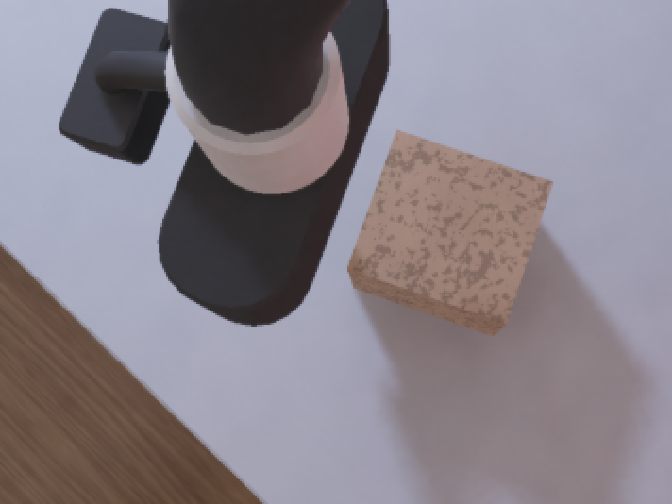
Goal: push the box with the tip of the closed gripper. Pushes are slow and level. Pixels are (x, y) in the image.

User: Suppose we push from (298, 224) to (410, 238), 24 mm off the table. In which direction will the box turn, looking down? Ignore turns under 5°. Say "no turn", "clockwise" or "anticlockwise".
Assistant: no turn
